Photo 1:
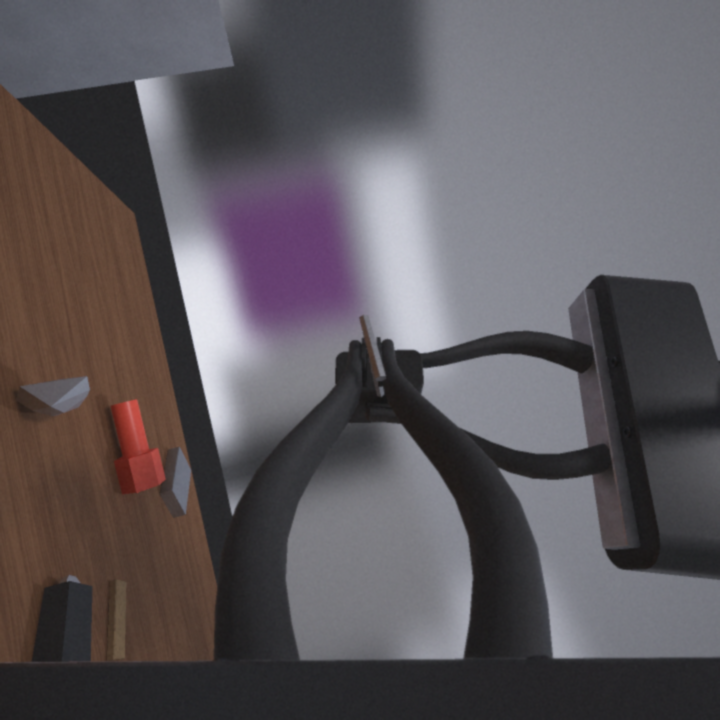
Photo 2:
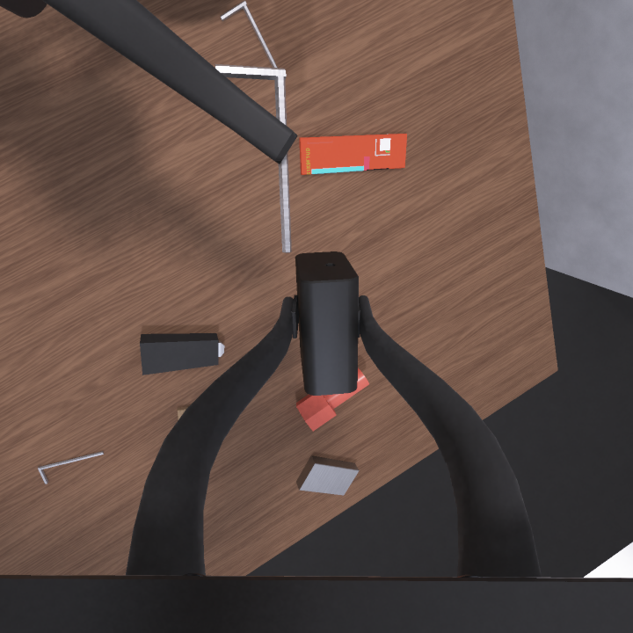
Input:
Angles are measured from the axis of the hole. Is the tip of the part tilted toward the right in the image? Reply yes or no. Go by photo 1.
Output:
yes
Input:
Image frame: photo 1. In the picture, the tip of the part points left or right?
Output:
right
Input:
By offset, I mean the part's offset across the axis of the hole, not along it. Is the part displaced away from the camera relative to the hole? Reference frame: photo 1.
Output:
No
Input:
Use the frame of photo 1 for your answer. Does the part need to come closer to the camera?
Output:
No.
